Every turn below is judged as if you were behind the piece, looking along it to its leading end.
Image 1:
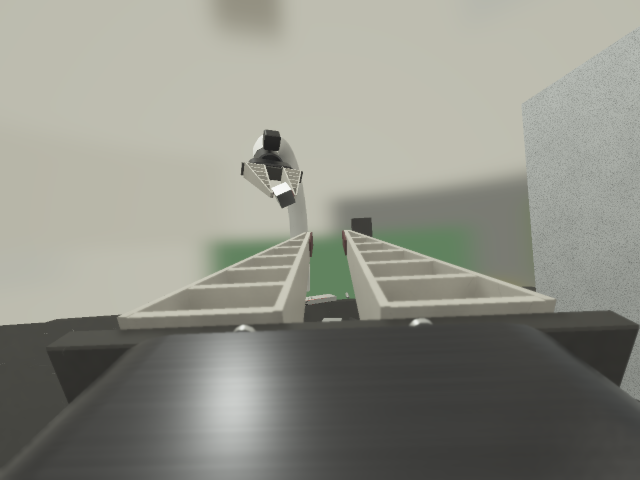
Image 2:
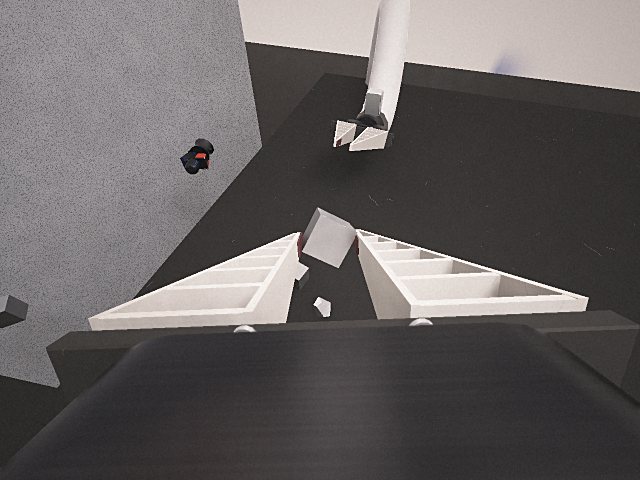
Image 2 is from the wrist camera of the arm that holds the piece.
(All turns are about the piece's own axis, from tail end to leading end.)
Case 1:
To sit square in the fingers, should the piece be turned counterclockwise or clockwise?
counterclockwise
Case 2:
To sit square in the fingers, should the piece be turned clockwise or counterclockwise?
counterclockwise
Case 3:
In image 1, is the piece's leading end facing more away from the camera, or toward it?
toward
